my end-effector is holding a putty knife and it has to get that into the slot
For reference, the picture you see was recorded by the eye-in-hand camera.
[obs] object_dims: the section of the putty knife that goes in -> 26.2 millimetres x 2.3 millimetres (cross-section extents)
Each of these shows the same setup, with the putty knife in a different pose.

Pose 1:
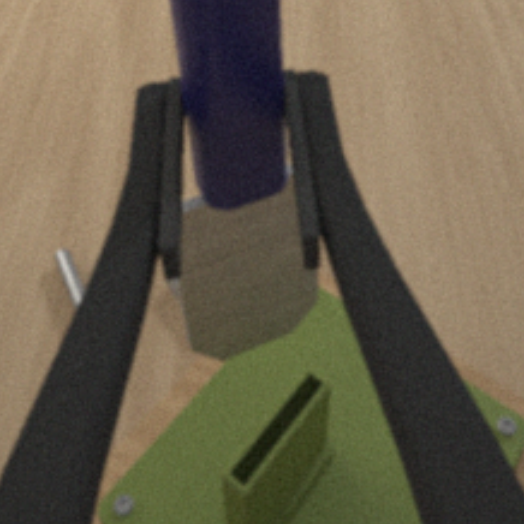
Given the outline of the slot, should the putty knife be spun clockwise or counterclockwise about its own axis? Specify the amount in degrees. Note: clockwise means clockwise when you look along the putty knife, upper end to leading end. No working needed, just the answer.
counterclockwise, 28°
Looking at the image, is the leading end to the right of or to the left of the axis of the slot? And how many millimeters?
left, 4.5 mm
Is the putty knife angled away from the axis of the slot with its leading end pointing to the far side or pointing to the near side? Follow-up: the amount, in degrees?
0°

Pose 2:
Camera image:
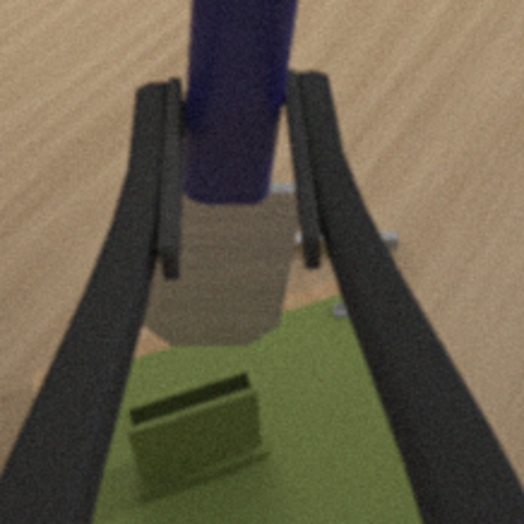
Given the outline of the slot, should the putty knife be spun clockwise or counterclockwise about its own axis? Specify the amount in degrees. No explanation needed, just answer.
counterclockwise, 15°
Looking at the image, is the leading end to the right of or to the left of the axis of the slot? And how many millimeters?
right, 5.7 mm
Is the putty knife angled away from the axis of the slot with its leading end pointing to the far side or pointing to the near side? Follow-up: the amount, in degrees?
near side, 2°

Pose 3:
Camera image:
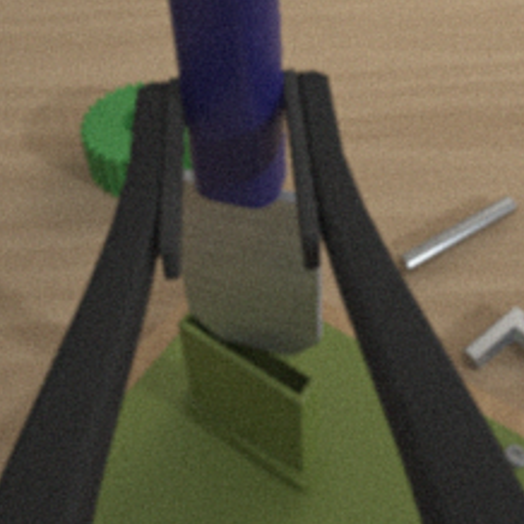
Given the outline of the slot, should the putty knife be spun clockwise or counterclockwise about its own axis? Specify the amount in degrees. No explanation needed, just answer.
clockwise, 18°
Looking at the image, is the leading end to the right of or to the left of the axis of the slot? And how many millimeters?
right, 2.1 mm
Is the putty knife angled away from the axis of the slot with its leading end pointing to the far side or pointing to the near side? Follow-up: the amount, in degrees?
0°
